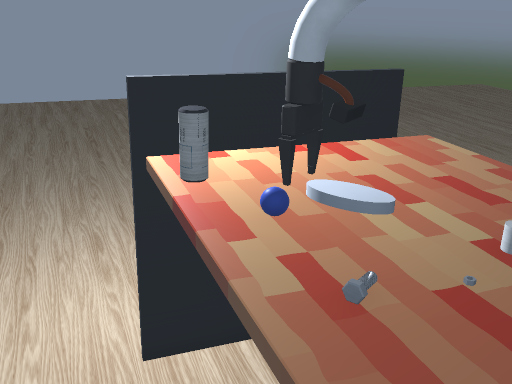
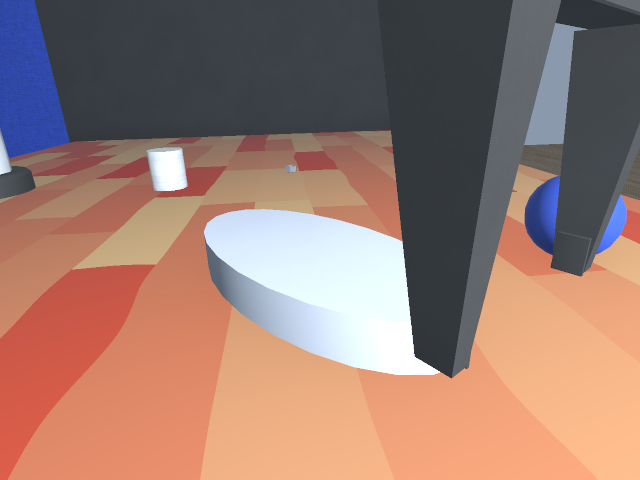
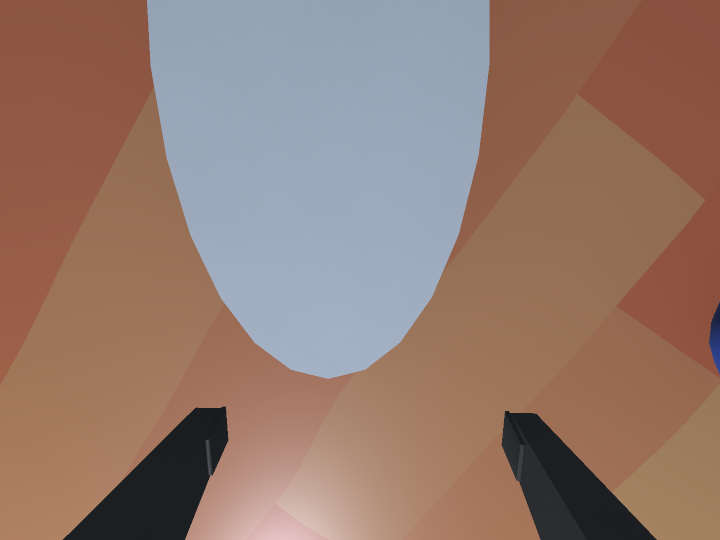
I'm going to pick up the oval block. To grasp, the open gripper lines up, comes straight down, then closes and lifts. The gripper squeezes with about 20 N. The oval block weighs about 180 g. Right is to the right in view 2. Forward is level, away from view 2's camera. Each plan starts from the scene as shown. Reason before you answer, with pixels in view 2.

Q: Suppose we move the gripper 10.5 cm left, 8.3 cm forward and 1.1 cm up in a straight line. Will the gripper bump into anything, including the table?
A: Path of the gripper's tip: (518, 307) to (236, 206)
Height above the table: 2.4 cm to 3.6 cm
Nothing is in the way.
Answer: No.

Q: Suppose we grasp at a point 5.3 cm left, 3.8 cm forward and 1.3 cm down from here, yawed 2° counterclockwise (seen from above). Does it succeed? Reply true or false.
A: Open fingertips: (270, 322) and (399, 262)
Their height above the table: 1.2 cm
Way in: a finger hits the oval block at (410, 247).
Answer: false
